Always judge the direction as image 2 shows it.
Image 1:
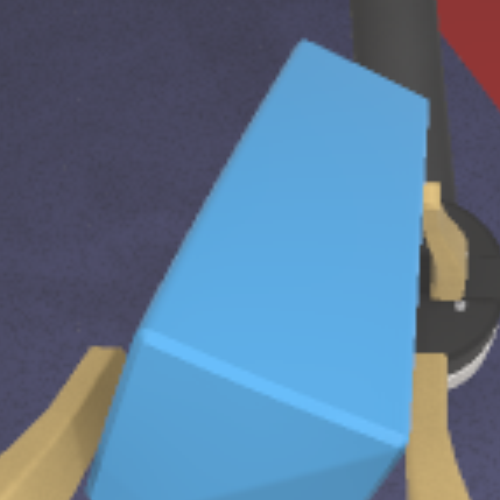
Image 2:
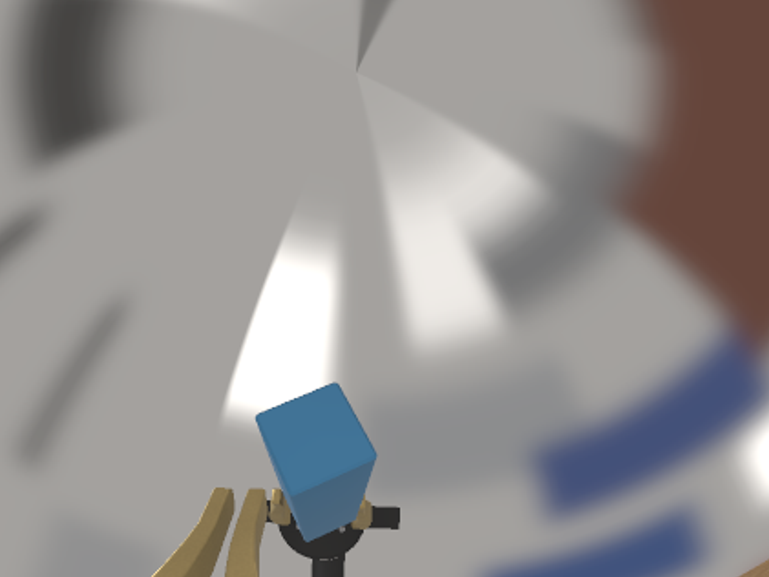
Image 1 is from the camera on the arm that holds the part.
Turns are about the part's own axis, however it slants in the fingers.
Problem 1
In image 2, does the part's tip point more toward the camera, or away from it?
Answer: toward
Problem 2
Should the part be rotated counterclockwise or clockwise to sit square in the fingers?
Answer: clockwise
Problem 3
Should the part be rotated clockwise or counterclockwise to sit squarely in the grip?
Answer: clockwise
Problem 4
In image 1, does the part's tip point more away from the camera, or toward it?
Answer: away
